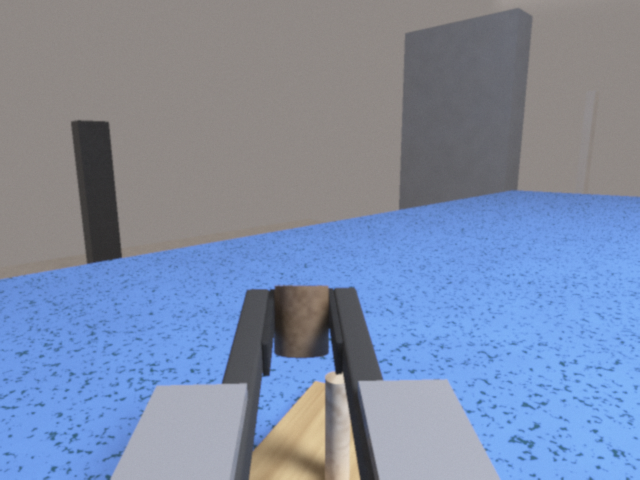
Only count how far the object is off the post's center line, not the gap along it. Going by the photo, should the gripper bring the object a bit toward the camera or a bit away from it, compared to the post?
A bit away from the camera, 2.2 mm.
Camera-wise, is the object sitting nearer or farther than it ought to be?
nearer
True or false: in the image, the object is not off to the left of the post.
False
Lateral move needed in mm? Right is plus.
10.7 mm
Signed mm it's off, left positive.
10.7 mm
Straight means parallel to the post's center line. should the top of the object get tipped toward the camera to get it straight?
yes
